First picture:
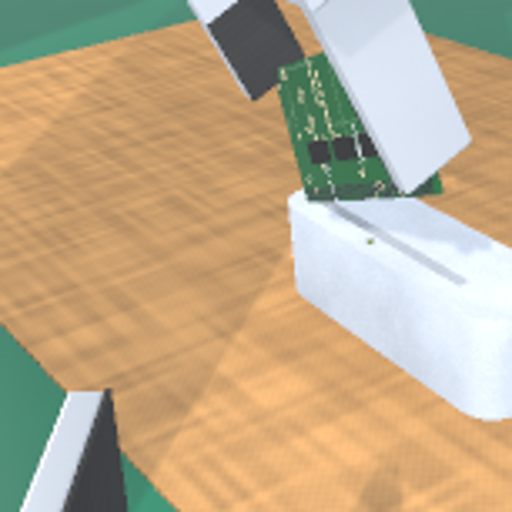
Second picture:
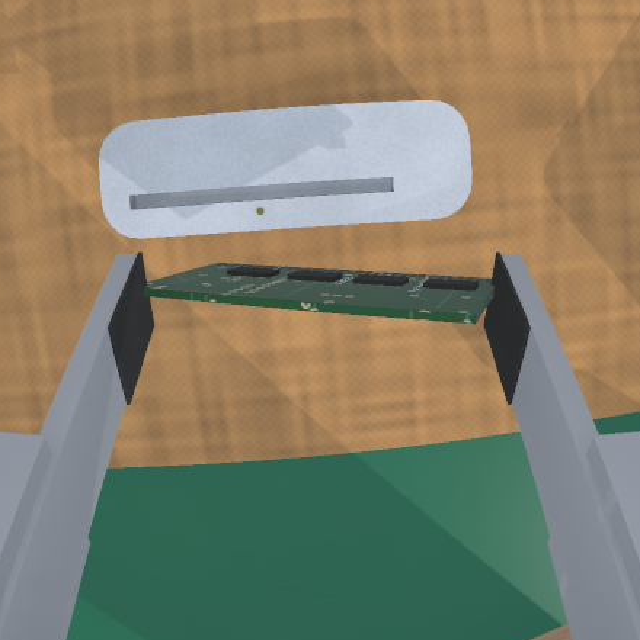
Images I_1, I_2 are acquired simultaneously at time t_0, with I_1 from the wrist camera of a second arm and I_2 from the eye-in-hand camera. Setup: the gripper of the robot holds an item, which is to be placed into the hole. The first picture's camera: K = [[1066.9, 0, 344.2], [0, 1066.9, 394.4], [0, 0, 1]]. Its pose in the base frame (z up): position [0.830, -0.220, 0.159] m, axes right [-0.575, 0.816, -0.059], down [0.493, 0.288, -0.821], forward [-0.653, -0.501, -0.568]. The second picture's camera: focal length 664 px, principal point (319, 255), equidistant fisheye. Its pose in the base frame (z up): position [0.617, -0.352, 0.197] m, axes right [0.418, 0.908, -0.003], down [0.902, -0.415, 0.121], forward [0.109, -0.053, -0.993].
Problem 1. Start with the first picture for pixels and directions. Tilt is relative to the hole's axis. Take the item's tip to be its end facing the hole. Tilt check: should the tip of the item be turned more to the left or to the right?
left
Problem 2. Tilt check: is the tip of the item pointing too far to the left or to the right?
right
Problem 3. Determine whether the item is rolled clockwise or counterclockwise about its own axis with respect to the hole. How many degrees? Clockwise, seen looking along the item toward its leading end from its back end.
Clockwise, 4°
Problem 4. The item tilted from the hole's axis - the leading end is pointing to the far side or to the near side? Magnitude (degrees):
Near side, 18°
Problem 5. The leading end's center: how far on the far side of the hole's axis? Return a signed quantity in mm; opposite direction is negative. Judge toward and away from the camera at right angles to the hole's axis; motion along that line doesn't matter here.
-28
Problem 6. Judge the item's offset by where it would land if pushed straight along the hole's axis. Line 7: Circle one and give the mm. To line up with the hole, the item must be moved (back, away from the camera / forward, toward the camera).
Back, away from the camera, 28 mm
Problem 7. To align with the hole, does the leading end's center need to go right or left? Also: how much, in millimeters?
Right, 4 mm
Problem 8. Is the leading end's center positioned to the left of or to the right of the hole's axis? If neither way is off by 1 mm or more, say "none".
Left
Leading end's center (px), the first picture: (367, 199)
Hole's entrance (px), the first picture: (384, 236)
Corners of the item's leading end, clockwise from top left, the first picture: (309, 203), (314, 201), (440, 194), (434, 196)
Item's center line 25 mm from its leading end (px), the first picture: (341, 93)
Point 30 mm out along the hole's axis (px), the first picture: (380, 130)
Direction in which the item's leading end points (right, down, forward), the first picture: [0.25, 0.93, 0.27]
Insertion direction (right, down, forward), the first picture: [0.06, 0.82, 0.57]
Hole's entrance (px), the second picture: (259, 192)
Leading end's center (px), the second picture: (349, 273)
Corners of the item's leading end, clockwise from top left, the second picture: (222, 262), (494, 278), (493, 285), (222, 269)
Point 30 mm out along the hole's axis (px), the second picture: (245, 196)
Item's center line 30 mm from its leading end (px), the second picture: (294, 299)
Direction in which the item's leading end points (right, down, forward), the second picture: [0.37, -0.13, 0.92]
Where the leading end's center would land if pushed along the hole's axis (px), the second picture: (345, 260)
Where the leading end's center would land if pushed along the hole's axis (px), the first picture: (372, 286)
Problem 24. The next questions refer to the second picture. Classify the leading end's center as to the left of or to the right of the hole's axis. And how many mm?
Right, 22 mm
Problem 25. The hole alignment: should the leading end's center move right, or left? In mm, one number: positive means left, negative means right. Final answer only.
22
